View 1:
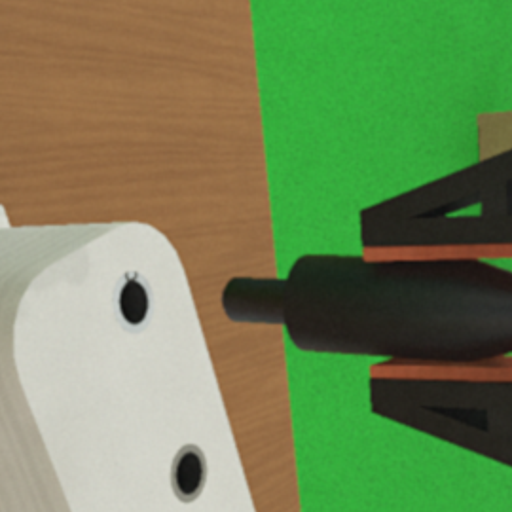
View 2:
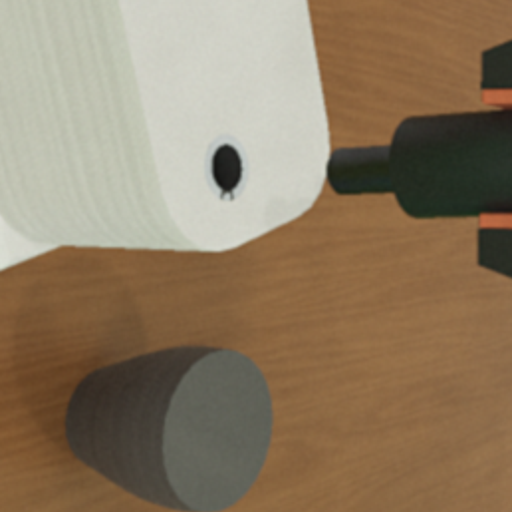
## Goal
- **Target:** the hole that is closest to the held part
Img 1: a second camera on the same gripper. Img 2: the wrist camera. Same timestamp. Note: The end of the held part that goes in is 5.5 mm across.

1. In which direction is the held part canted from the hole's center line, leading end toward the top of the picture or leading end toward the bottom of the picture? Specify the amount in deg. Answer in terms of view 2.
down, 2.7 degrees
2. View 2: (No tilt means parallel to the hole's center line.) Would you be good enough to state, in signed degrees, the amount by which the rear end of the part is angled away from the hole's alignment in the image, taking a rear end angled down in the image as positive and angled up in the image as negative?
-2.7°
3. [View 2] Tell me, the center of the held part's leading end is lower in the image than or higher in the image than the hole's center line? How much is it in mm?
lower, 0.5 mm
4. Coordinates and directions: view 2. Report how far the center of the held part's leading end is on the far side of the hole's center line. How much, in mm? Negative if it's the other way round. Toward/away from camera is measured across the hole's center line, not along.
0.6
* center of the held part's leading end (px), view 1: [230, 299]
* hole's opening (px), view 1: [133, 302]
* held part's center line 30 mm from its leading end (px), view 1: [456, 310]
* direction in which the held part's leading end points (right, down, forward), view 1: [-0.92, -0.09, 0.39]
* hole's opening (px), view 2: [226, 167]
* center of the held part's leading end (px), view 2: [335, 172]
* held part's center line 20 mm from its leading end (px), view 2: [487, 164]
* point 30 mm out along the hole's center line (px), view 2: [442, 168]
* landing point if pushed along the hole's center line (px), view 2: [230, 171]
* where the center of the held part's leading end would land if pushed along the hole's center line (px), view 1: [130, 299]
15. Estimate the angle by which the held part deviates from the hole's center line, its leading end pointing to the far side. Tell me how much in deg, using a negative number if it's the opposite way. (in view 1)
-0.4
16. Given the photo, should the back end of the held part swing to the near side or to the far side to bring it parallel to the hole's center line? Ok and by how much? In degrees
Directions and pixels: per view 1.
near side, 0.4 degrees
